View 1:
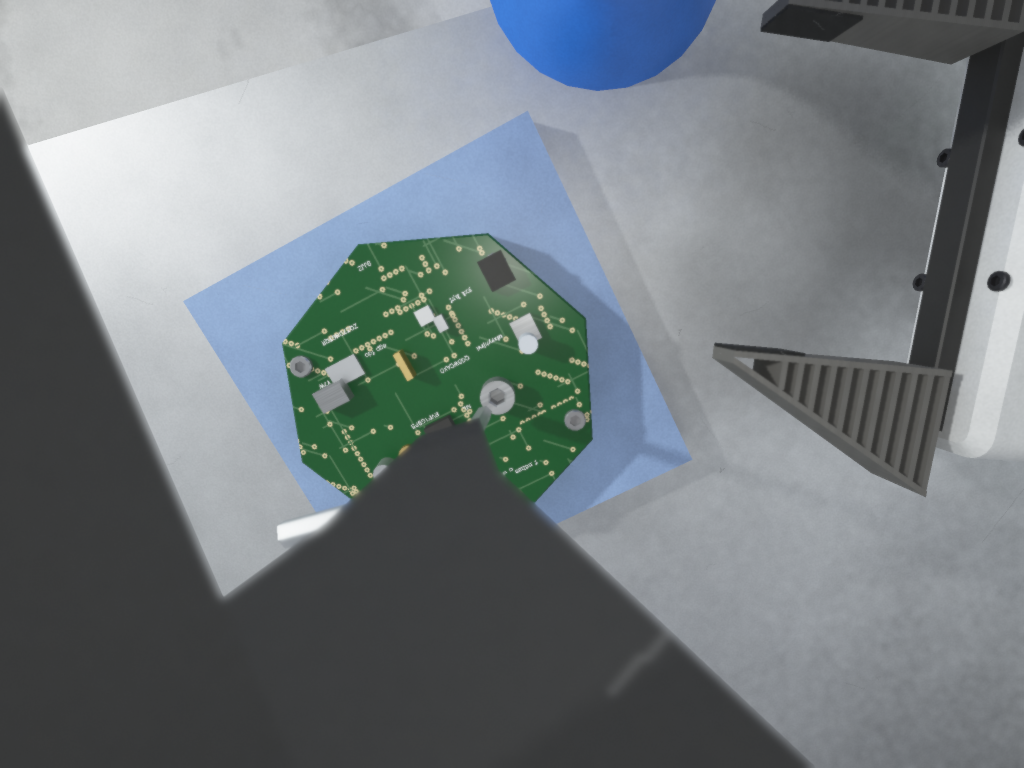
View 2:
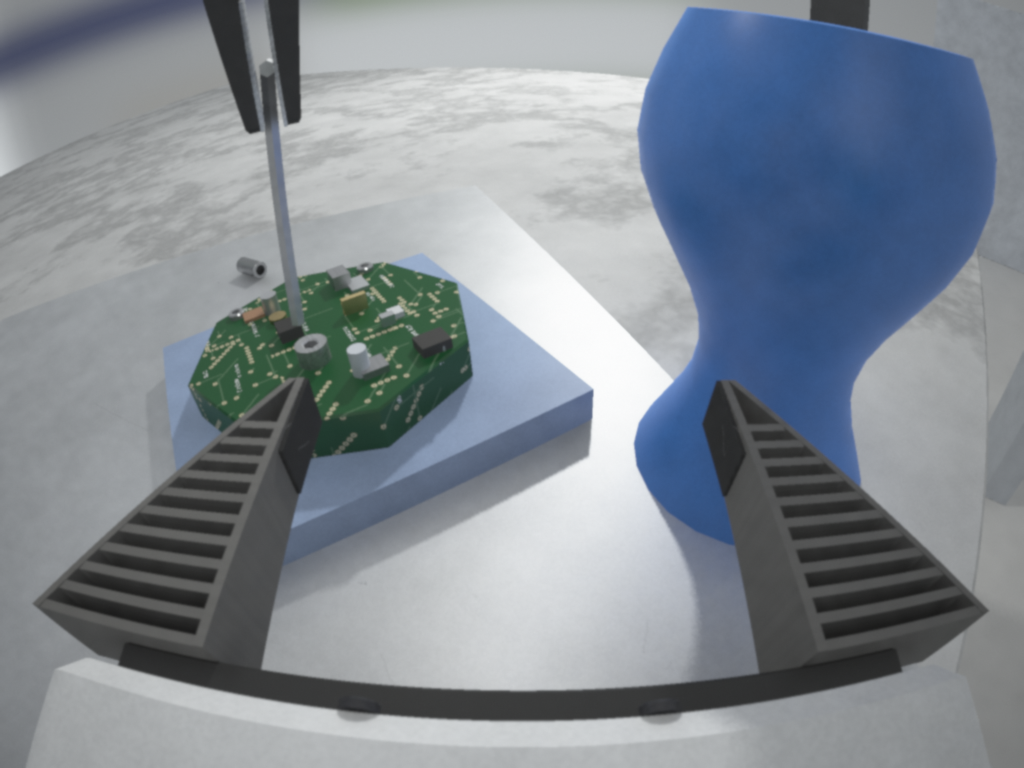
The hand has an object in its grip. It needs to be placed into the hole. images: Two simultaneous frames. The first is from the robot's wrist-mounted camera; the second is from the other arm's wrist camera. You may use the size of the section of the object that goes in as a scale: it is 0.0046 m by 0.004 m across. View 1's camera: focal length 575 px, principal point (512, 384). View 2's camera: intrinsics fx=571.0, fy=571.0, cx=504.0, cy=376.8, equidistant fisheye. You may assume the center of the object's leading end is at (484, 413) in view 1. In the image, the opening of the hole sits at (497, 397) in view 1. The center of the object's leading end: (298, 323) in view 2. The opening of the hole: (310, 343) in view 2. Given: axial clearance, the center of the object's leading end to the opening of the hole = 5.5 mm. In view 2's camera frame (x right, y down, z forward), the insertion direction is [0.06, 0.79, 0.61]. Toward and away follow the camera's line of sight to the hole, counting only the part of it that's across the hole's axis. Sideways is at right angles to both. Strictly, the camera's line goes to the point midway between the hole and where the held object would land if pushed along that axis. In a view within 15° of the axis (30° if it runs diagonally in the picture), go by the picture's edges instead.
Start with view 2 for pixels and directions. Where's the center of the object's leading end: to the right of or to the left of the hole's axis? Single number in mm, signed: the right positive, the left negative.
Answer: -1.8
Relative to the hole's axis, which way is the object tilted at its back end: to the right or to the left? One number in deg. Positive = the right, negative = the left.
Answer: 6
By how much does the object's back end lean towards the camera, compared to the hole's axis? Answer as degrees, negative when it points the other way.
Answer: -1
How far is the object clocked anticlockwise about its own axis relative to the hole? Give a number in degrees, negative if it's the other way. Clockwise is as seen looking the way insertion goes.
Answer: -11
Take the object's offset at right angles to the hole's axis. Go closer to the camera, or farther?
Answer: Closer.
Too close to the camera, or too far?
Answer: Too far.
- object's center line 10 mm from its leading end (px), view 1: (481, 419)
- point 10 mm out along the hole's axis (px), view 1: (496, 405)
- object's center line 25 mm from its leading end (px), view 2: (286, 248)
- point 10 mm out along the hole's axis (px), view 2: (302, 315)
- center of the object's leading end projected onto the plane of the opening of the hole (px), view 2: (302, 337)
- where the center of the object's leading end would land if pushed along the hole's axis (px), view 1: (485, 408)
